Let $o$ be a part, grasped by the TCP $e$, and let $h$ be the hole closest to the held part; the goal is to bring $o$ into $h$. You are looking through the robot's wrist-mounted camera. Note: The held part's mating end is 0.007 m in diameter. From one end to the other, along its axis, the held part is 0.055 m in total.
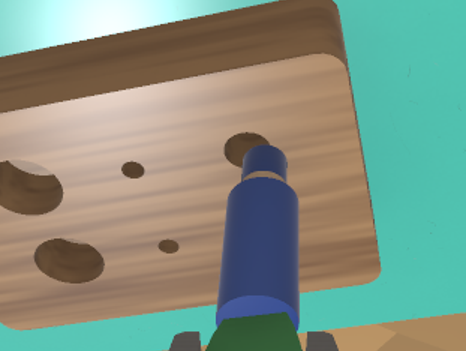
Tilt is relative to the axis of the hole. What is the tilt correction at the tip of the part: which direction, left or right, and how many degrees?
Left, 2°

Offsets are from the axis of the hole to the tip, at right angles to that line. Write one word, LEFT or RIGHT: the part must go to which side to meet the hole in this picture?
LEFT

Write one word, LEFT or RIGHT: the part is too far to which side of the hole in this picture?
RIGHT

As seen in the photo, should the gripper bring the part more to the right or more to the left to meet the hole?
It should bring it more to the left.

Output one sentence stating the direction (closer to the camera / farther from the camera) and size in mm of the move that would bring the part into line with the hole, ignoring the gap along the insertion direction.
Move it 1.9 mm closer to the camera.

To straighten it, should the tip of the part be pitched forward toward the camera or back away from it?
The tip should be pitched forward toward the camera.

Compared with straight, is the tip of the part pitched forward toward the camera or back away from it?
The tip is pitched back away from the camera.

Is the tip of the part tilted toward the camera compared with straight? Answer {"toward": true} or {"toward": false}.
{"toward": false}
